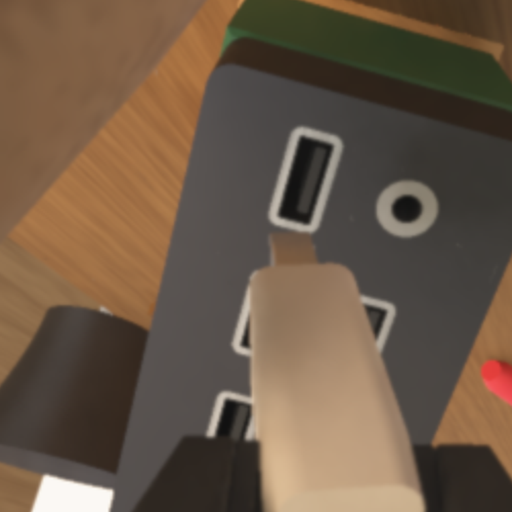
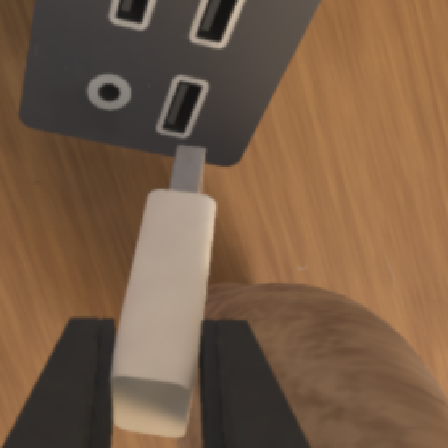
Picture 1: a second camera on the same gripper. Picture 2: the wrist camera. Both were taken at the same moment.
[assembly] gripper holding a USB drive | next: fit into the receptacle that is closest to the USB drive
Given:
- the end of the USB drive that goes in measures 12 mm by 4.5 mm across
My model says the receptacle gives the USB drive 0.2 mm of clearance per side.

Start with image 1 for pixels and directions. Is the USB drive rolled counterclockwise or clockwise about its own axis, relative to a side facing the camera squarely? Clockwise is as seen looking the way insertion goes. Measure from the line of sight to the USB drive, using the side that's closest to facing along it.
clockwise
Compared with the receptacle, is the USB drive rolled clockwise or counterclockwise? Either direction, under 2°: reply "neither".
counterclockwise
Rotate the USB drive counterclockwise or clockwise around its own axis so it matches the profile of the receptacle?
clockwise
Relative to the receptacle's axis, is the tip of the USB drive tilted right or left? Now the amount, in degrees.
left, 9°
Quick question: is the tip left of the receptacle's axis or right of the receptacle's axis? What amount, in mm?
left, 0.3 mm
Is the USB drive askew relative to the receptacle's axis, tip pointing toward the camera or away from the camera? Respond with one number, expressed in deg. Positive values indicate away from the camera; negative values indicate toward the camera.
1
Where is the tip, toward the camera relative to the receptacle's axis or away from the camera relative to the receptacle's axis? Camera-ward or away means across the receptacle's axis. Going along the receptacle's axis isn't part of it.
away
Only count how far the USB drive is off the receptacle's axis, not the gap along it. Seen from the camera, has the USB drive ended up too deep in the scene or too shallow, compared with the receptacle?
Too deep
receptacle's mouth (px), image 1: (305,181)
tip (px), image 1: (290,279)
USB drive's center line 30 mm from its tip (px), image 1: (324,455)
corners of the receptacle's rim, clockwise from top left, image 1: (299,134), (335,143), (310,226), (275,217)
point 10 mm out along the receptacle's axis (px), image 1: (301,211)
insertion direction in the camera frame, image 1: [0.06, -0.41, 0.91]
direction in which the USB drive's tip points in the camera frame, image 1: [-0.09, -0.41, 0.91]
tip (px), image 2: (189,172)
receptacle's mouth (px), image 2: (181,108)
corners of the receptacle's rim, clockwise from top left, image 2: (178,79), (204,85), (184,134), (160,129)
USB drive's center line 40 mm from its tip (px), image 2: (152,390)
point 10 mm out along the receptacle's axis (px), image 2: (183,142)
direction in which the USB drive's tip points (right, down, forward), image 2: [0.16, -0.74, 0.65]
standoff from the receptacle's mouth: 21.2 mm
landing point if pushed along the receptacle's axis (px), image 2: (186,93)
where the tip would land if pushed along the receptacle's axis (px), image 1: (299,205)
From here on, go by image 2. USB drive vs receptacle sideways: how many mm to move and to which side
1.0 mm, left
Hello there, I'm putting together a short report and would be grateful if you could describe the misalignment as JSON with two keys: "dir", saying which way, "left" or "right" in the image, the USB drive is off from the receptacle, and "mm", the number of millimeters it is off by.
{"dir": "right", "mm": 1.0}
